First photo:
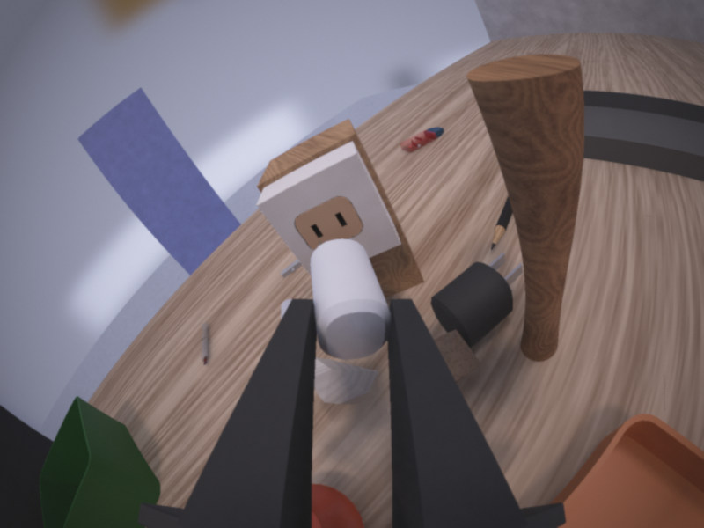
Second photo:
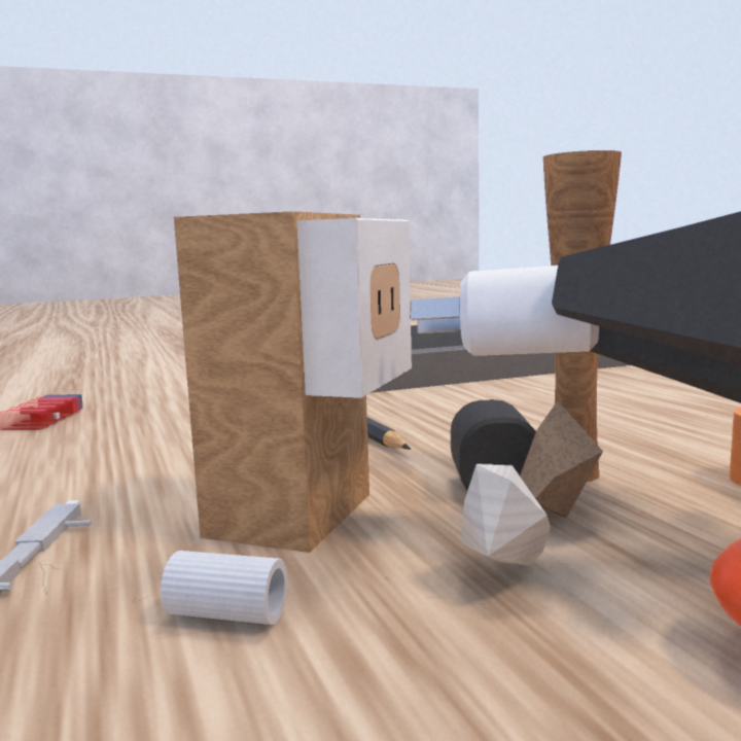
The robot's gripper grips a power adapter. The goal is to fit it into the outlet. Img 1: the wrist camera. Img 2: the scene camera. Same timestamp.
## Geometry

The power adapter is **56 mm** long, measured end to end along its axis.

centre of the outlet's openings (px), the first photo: (328, 225)
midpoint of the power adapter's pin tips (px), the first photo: (334, 245)
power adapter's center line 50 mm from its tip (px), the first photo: (352, 324)
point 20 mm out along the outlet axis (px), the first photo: (329, 250)
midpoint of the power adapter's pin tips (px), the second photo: (414, 317)
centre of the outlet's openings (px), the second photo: (386, 300)
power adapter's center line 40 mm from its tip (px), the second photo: (543, 310)
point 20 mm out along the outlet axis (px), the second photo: (446, 300)
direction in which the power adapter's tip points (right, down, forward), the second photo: [-0.97, 0.03, 0.25]
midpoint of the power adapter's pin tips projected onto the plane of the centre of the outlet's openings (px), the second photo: (386, 316)
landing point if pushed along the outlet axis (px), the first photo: (333, 233)
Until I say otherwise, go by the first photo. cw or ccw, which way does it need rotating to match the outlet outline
ccw
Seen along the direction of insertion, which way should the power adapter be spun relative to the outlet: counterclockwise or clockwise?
It should be spun counterclockwise.
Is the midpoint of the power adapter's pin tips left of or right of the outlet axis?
right
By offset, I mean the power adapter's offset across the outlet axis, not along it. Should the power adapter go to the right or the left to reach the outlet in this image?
The left
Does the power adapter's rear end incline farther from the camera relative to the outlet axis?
no
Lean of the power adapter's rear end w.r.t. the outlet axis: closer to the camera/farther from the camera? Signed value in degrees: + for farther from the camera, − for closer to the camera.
-5
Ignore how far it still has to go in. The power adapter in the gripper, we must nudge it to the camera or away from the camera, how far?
To the camera, 5 mm.
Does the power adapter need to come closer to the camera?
Yes.
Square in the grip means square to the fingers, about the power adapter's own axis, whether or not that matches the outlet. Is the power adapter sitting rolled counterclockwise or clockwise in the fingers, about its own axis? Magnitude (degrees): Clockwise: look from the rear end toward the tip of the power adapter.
counterclockwise, 1 degree
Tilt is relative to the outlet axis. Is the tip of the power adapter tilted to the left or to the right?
The tip is tilted to the left.
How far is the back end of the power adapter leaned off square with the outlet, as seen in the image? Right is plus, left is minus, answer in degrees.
5°
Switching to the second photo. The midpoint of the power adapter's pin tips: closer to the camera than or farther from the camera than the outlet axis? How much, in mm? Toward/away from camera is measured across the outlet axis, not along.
0 mm
